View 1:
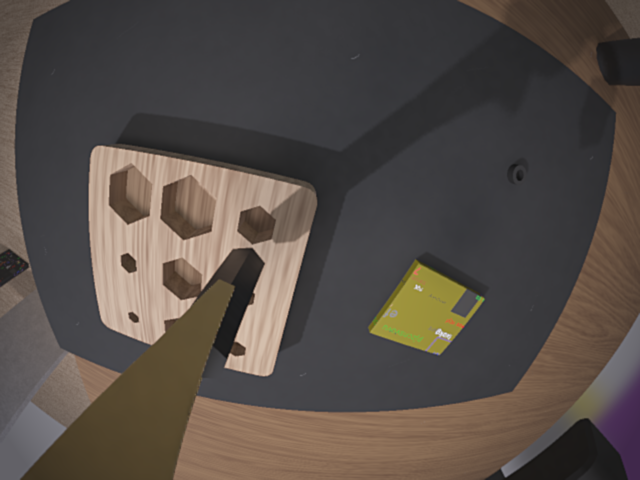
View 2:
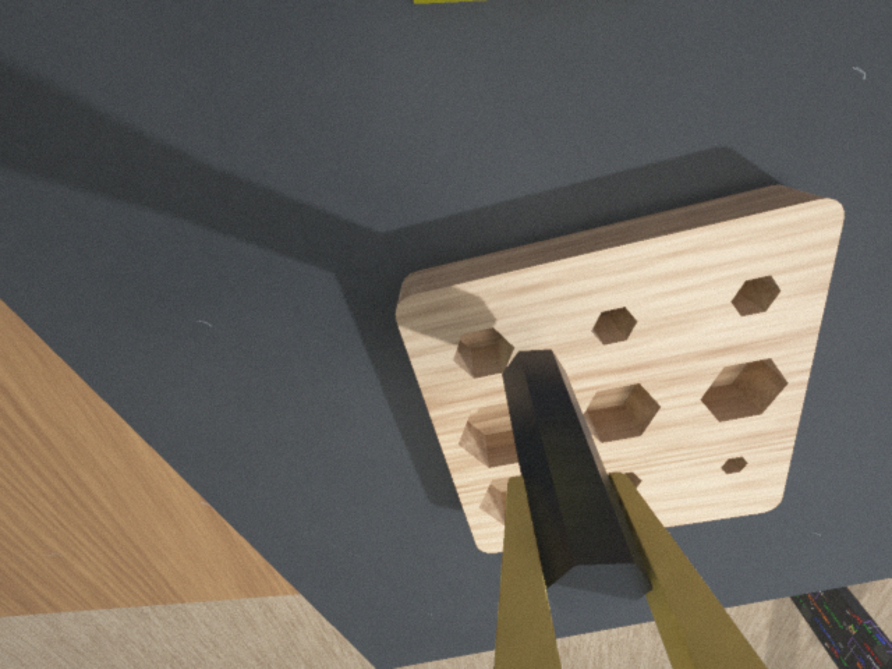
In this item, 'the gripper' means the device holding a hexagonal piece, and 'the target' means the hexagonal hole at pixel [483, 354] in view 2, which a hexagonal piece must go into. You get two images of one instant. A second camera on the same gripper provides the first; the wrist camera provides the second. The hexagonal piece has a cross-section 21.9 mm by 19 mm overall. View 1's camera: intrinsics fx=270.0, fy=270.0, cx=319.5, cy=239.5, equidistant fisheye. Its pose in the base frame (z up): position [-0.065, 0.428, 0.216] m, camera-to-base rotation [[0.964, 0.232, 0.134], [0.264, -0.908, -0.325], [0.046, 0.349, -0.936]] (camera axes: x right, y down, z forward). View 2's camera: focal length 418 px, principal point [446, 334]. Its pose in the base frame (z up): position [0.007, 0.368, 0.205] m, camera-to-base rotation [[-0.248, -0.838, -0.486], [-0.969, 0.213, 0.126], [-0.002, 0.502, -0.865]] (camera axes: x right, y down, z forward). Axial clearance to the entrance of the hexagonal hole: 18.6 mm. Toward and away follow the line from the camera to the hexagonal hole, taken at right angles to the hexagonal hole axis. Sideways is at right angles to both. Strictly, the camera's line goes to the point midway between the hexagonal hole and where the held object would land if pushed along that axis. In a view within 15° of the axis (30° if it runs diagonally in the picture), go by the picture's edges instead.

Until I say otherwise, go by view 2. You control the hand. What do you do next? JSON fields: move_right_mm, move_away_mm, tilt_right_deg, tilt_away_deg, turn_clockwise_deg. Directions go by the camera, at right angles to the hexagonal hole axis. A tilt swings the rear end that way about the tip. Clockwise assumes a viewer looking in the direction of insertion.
{"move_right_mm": -16.2, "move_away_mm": 0.4, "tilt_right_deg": 0, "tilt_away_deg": -2, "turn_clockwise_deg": -11}
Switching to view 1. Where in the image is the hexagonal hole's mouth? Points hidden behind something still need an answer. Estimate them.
[256, 225]
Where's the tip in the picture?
[245, 264]
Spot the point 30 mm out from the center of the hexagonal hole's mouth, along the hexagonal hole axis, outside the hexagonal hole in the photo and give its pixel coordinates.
[245, 244]
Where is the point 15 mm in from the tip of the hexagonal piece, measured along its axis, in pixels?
[238, 277]
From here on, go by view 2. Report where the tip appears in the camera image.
[533, 372]
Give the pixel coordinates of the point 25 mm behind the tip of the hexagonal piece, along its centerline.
[549, 424]
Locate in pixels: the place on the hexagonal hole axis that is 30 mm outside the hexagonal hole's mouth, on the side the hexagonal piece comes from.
[490, 404]
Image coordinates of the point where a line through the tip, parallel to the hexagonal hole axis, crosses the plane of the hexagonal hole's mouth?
[524, 344]
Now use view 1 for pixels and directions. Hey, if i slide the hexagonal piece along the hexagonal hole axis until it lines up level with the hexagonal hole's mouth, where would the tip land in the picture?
[251, 250]
